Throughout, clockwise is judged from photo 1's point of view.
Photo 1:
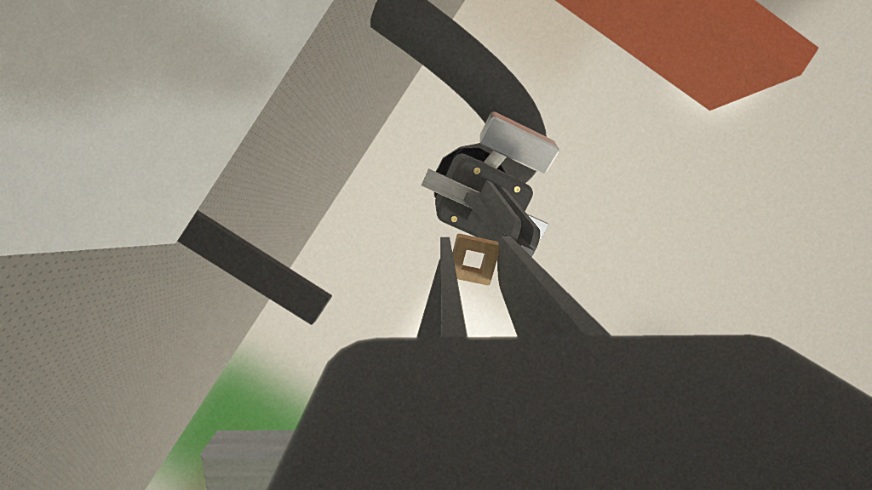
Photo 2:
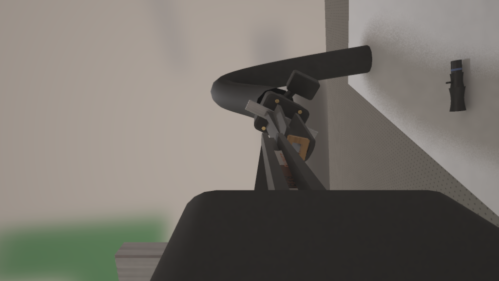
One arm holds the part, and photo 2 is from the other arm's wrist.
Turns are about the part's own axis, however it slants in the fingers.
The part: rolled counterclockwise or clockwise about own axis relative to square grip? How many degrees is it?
13° clockwise
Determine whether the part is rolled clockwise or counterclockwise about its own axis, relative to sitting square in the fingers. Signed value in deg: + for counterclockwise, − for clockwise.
-13
